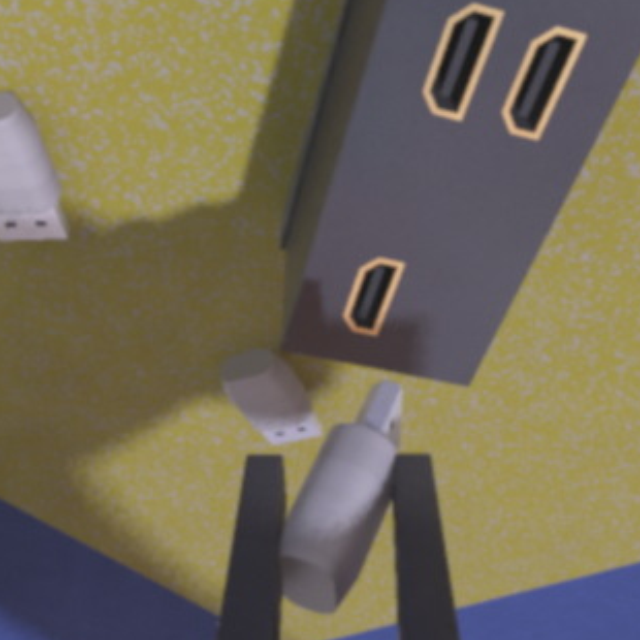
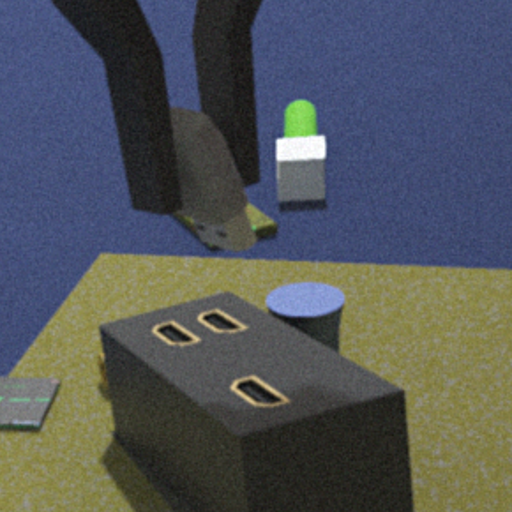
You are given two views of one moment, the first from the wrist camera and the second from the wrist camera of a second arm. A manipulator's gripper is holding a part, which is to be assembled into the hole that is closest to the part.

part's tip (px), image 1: (386, 410)
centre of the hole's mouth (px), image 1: (371, 296)
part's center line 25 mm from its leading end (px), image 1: (320, 555)
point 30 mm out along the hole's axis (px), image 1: (374, 430)
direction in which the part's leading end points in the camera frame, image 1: [0.36, -0.78, 0.51]
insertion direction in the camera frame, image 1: [0.00, -0.77, 0.64]
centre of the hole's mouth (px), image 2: (256, 392)
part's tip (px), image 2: (225, 240)
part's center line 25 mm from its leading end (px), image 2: (184, 142)
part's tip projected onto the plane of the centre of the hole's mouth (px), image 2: (242, 382)
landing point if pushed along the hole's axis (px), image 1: (381, 267)
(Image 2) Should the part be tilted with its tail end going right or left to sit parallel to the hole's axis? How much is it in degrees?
right, 13 deg
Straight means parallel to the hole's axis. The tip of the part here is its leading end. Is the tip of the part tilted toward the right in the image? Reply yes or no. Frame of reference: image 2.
yes
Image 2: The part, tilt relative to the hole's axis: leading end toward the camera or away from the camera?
away
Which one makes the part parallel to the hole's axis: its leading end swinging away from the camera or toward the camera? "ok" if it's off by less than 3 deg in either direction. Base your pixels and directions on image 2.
toward
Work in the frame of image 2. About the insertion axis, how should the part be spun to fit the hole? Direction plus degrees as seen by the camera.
CW 15°
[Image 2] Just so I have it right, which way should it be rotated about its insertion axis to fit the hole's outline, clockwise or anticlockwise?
Clockwise
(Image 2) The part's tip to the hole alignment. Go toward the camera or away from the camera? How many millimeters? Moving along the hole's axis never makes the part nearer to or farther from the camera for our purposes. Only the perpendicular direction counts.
toward, 6 mm
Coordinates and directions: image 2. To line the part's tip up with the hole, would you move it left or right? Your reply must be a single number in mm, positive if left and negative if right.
-3
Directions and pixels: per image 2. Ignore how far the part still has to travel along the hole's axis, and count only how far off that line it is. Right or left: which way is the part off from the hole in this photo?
It's off to the left.
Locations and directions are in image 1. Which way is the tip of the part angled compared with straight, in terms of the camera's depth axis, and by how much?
Toward the camera, 5°
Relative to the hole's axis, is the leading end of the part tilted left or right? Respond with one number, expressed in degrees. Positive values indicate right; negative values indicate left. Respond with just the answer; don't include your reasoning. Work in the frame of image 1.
22
